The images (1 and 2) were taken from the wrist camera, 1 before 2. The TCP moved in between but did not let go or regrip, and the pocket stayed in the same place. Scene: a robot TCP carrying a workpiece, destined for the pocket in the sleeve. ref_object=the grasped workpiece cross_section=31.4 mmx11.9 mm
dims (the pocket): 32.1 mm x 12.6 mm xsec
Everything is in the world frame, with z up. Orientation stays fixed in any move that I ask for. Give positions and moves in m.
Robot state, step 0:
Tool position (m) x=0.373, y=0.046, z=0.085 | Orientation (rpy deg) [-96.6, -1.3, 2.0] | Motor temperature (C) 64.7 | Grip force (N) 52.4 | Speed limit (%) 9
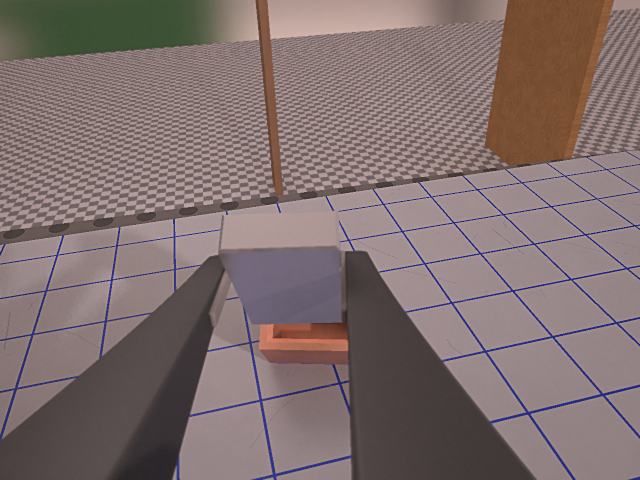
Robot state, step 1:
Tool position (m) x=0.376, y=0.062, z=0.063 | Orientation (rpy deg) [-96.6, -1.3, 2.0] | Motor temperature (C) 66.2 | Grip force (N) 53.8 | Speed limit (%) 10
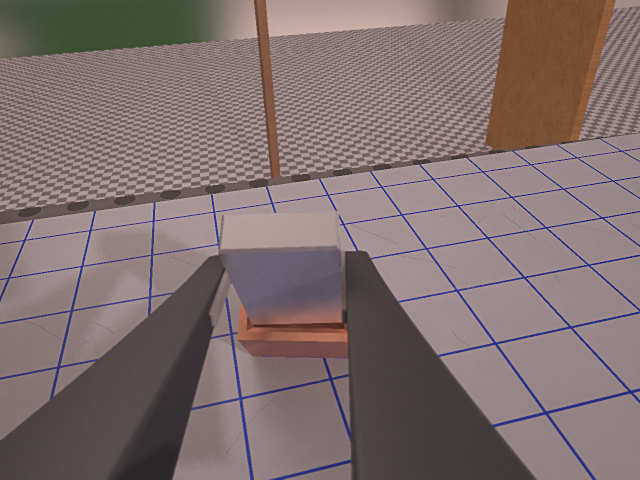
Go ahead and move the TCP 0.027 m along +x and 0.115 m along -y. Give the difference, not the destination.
x=0.027, y=-0.115, z=0.000
